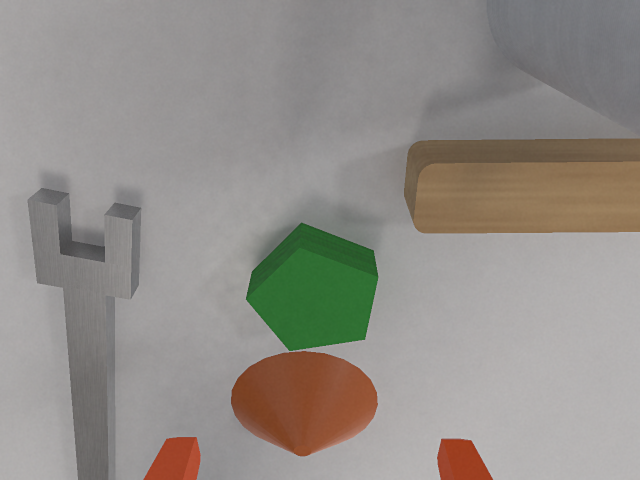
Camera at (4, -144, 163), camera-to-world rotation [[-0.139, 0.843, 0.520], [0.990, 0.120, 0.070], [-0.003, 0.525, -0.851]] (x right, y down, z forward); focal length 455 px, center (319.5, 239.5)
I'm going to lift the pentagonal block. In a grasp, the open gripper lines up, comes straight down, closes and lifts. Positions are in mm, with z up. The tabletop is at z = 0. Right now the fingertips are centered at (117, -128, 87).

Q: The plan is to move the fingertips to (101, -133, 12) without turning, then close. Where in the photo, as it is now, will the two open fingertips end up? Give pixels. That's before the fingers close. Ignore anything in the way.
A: (229, 248) and (396, 248)

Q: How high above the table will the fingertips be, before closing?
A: 12 mm

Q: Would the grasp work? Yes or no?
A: No
